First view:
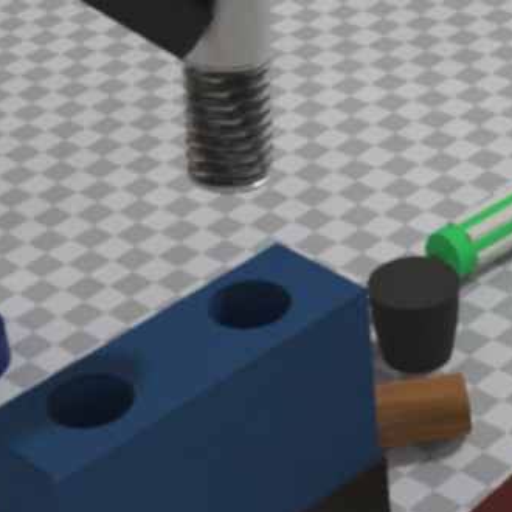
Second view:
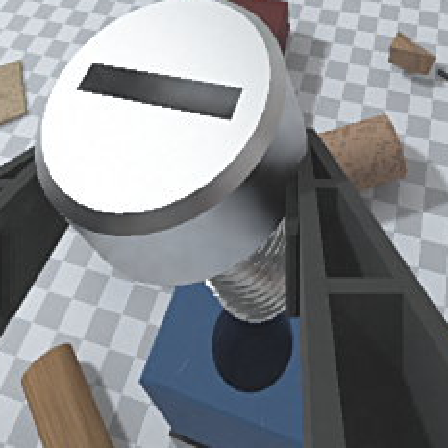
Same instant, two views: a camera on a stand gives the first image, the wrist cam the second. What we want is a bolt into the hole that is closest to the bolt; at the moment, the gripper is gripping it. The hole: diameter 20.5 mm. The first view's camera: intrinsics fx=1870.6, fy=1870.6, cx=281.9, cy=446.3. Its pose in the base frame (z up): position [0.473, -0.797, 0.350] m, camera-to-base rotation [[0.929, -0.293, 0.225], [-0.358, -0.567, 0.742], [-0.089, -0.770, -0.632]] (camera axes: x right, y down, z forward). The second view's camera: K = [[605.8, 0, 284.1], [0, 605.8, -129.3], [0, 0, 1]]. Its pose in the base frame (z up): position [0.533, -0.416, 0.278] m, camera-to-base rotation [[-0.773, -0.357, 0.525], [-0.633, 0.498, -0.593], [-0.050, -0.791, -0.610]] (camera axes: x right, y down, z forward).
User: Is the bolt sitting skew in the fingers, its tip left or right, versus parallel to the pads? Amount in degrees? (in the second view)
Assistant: Right, 11.4°
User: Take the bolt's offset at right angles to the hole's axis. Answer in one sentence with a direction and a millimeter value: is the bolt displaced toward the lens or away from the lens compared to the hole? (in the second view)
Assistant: It is displaced 1 mm away from the lens.
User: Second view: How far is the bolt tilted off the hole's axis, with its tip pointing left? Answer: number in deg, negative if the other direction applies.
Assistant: -8.1
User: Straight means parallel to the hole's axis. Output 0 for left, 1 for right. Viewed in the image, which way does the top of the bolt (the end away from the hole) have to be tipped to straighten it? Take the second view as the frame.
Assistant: 1
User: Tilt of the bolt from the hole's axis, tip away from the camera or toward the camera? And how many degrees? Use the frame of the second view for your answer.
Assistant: Toward, 2.7°
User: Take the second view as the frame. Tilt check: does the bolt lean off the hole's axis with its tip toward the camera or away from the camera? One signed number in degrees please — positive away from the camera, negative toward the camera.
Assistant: -2.7
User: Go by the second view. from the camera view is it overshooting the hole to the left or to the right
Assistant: to the right
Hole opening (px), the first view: [249, 304]
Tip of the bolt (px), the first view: [230, 177]
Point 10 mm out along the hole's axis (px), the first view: [244, 269]
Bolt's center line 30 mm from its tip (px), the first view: [226, 48]
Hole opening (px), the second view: [252, 339]
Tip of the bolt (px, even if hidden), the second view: [259, 268]
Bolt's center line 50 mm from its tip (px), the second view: [191, 150]
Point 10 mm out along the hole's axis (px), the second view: [248, 326]
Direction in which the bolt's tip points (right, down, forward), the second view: [0.20, 0.78, 0.60]
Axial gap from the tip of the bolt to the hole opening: 39 mm
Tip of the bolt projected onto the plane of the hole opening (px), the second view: [270, 328]
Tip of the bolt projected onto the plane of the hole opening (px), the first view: [247, 316]
